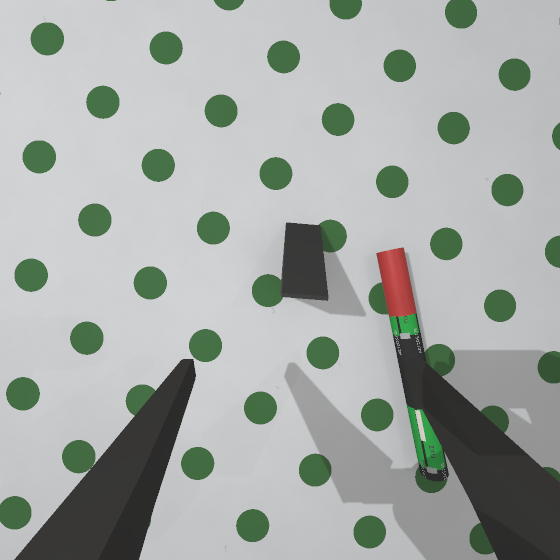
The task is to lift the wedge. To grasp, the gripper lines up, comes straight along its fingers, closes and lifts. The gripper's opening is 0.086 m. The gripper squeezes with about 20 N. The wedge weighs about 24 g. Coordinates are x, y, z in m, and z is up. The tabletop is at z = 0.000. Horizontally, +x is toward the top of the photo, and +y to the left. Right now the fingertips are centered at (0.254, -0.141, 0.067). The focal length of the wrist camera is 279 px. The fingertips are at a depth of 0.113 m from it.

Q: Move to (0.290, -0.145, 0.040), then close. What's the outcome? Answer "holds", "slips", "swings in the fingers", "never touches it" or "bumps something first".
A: holds

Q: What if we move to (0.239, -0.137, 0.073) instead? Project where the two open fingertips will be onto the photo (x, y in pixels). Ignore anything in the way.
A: (178, 411) and (403, 409)

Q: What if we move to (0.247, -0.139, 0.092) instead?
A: (162, 412) and (435, 409)

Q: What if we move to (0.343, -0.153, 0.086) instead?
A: (214, 117) and (468, 119)

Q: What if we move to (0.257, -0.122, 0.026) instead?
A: (181, 338) and (337, 337)

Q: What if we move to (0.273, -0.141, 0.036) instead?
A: (212, 311) and (378, 310)

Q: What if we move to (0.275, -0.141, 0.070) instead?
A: (192, 315) and (410, 314)

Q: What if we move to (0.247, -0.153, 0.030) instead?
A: (237, 357) and (396, 356)
